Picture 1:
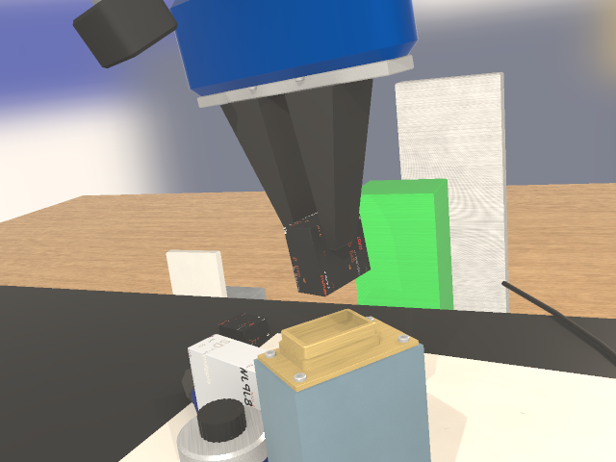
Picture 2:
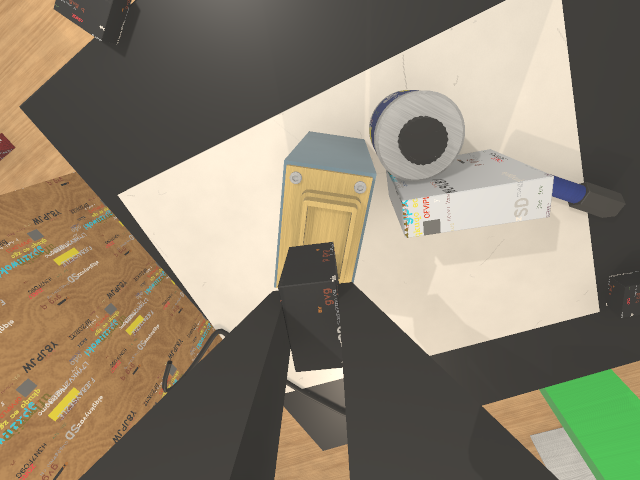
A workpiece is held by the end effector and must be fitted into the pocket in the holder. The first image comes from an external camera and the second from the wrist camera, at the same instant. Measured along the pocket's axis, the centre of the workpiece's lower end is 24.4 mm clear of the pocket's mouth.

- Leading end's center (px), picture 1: [335, 281]
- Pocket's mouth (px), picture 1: [327, 326]
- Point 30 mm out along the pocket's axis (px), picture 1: [322, 274]
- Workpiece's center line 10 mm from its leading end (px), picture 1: [331, 263]
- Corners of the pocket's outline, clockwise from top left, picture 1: [286, 330], [346, 310], [369, 322], [306, 344]
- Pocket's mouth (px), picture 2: [324, 244]
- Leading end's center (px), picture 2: [317, 280]
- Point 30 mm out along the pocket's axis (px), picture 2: [320, 274]
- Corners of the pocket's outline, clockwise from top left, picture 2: [307, 205], [352, 212], [339, 279], [299, 273]
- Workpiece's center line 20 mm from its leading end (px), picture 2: [315, 304]
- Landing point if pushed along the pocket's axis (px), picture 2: [320, 255]
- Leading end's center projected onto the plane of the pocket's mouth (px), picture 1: [339, 323]
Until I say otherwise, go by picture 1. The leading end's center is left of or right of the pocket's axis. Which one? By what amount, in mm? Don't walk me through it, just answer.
6.6 mm right
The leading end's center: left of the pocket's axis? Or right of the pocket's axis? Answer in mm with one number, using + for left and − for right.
-6.6
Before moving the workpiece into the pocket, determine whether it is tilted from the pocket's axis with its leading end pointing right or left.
Right
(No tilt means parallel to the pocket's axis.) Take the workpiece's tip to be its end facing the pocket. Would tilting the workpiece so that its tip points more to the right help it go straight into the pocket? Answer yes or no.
no
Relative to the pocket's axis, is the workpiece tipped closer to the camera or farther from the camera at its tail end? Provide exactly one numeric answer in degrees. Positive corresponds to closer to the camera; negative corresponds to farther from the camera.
0
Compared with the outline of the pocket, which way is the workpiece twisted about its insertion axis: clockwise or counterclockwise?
It's twisted counterclockwise.
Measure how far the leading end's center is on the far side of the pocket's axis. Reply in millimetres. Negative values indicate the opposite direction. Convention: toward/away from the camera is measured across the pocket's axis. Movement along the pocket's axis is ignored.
2.7
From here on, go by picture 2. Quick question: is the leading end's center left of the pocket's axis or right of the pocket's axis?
Left
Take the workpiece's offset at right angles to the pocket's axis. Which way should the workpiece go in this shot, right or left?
It should go right.
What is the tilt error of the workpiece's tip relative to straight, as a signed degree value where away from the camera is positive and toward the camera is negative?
+5°
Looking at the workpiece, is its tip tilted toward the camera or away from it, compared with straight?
away
